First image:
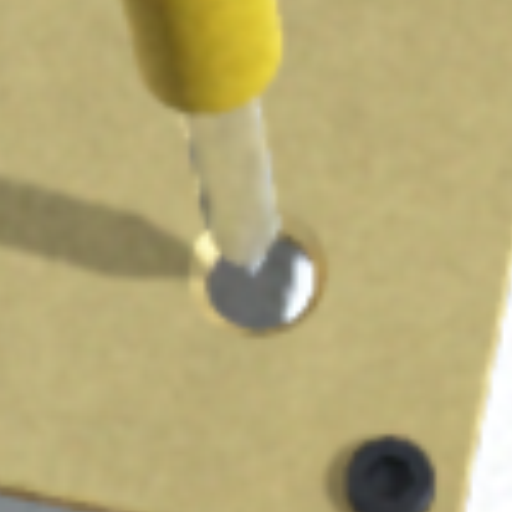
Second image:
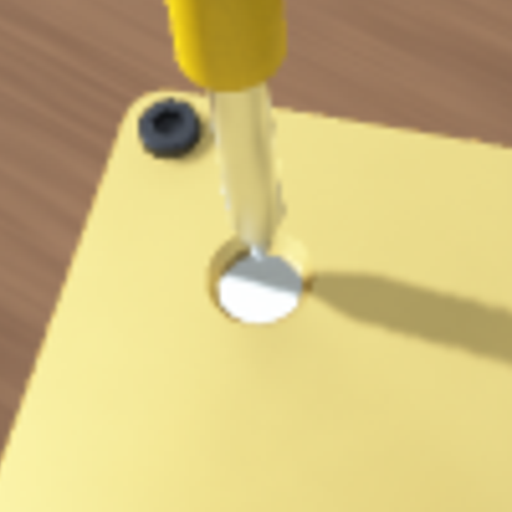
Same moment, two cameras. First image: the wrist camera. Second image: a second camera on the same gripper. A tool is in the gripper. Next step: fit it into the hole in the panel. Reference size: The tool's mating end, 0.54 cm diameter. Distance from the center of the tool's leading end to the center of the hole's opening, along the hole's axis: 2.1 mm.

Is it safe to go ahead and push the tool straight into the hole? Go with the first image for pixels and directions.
Yes. It's lined up and straight, so push it straight in.
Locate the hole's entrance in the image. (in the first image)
[257, 271]
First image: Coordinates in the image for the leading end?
[251, 270]
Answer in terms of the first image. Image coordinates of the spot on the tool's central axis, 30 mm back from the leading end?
[214, 81]
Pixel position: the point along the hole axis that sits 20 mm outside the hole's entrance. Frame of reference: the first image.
[235, 152]
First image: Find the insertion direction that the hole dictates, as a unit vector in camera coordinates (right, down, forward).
[0.06, 0.59, 0.81]
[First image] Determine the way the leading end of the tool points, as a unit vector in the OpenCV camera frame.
[0.06, 0.59, 0.81]
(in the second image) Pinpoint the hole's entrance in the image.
[260, 276]
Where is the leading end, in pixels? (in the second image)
[261, 257]
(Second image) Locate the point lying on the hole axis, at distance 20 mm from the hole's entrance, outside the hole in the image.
[243, 162]
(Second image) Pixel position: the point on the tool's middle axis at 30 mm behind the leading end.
[236, 76]
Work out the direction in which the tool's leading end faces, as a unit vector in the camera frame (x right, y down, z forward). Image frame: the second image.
[0.06, 0.71, 0.71]
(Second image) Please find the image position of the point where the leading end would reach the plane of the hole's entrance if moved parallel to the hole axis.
[263, 269]
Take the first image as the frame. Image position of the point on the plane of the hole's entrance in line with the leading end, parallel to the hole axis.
[253, 281]
